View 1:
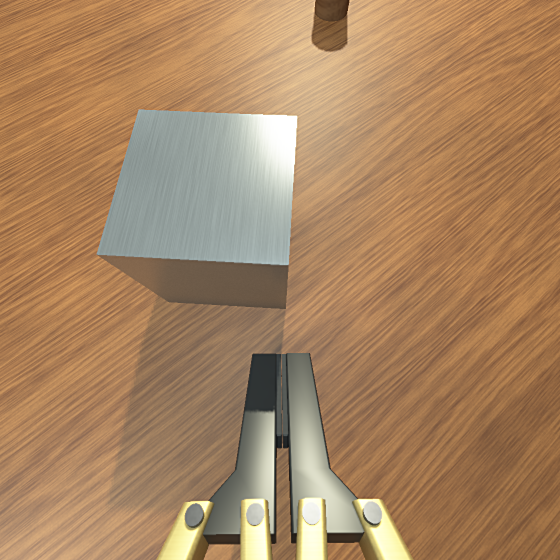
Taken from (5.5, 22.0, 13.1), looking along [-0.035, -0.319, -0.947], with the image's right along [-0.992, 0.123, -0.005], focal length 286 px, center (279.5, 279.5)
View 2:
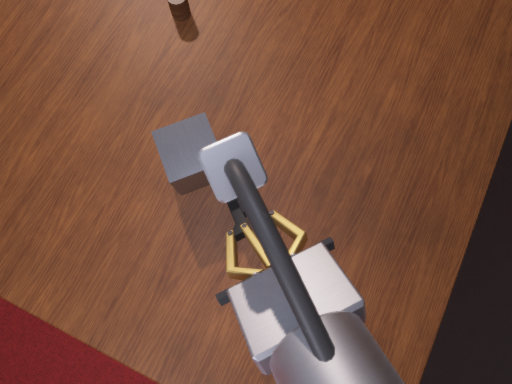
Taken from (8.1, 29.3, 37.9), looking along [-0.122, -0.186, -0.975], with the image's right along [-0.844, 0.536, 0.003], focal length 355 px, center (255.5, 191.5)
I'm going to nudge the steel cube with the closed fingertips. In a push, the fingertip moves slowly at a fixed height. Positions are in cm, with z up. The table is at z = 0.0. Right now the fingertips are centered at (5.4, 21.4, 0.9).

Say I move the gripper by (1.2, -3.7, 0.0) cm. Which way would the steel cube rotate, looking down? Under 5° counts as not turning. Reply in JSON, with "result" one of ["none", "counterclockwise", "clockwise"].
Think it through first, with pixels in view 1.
The push goes from (281, 360) to (244, 278).
In view 1, it goes mostly up.
The center of mass is at (222, 223). Projected to the push's height, it's at (230, 243).
The push's line passes through the center of mass.
Pushing up, through the center of mass, slides it with almost no turn.
Answer: {"result": "none"}
